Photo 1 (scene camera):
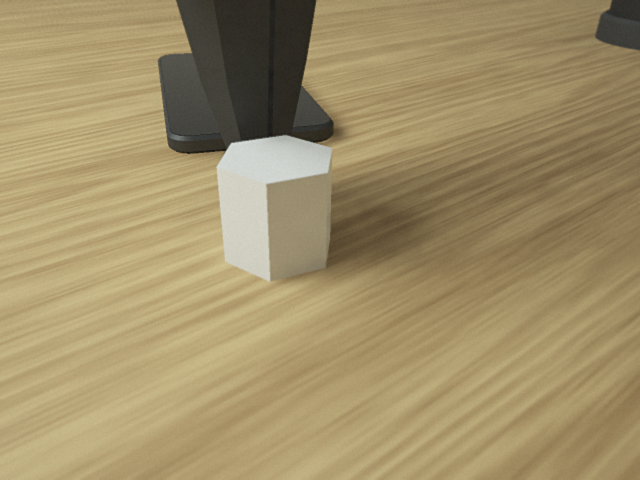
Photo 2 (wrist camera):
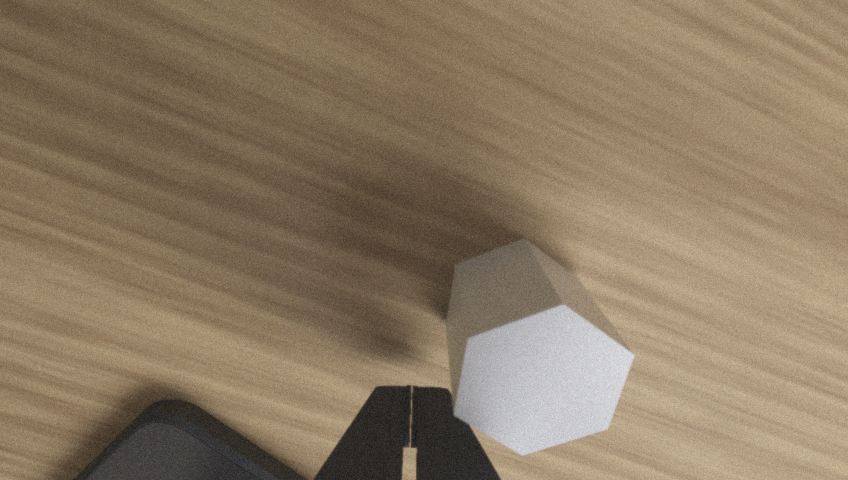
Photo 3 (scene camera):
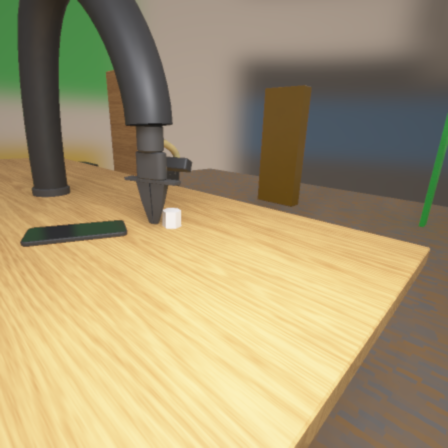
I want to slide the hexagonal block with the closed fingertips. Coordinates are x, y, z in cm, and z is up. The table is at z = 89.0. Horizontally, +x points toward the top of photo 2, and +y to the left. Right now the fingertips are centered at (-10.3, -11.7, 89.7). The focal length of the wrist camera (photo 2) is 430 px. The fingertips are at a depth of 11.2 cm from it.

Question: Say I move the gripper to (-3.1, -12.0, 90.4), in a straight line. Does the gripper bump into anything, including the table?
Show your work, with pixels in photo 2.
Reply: Path of the gripper's tip: (411, 392) to (425, 107)
Height above the table: 0.7 cm to 1.4 cm
After 0.7 cm, a finger hits the hexagonal block at (491, 434).
Answer: Yes
